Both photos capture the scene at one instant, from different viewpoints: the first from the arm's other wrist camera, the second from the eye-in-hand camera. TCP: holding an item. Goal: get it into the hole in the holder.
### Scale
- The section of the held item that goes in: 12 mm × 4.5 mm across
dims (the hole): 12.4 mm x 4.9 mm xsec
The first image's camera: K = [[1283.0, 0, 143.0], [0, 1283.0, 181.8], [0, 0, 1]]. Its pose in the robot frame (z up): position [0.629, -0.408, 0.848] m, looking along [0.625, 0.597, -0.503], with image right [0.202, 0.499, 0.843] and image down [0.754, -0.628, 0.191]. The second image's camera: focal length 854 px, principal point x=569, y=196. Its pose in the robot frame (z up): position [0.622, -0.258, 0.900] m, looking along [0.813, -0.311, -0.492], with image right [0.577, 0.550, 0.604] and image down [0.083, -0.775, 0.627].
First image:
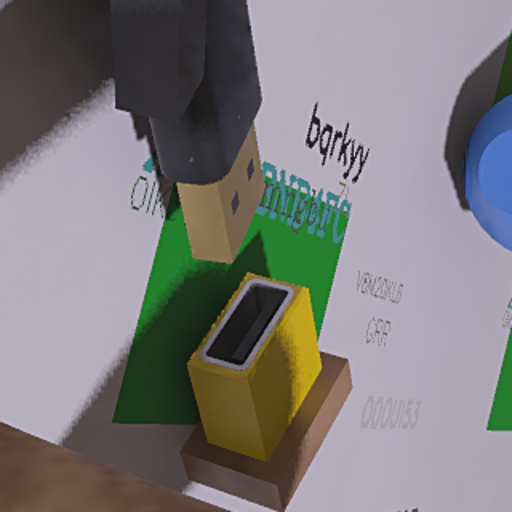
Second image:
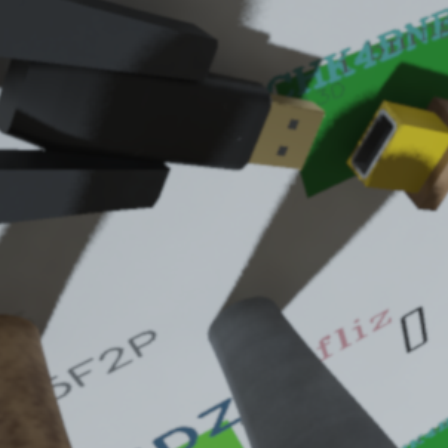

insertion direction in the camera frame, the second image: [0.58, 0.08, 0.81]
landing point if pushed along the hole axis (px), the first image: x=252, y=326
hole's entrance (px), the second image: x=373, y=144
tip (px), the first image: x=230, y=223
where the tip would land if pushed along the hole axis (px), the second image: x=374, y=147

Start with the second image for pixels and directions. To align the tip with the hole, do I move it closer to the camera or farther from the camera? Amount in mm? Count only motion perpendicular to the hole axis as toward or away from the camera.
farther, 0.5 mm

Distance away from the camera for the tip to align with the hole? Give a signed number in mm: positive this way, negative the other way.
0.5
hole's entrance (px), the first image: x=247, y=323

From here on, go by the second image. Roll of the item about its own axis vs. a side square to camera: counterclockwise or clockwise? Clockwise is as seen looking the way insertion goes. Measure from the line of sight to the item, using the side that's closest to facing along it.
clockwise
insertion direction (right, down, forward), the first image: [0.20, 0.75, 0.62]
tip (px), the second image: x=307, y=136

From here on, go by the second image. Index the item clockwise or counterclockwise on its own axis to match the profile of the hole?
clockwise

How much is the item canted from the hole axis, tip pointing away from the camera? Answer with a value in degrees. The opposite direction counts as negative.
1

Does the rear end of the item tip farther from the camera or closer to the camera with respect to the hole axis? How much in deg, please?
closer, 1°
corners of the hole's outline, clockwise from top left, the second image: x=382, y=111, x=395, y=126, x=364, y=176, x=352, y=161
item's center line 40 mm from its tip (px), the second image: x=80, y=100
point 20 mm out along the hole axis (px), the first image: x=219, y=193
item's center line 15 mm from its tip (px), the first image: x=209, y=114
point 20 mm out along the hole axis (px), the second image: x=288, y=129
